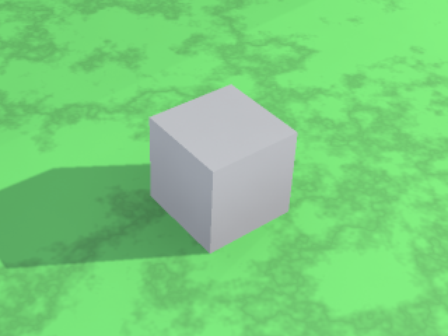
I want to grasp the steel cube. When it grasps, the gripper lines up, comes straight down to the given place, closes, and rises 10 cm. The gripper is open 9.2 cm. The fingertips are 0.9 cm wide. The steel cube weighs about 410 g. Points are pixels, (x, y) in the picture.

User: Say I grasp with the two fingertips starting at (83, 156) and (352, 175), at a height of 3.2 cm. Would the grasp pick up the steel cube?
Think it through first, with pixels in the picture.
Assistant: Way in: clear.
The fingers overlap it by 0.6 cm from their tips.
They meet a corner or a slope.
That's too steep for friction to hold.
Answer: No
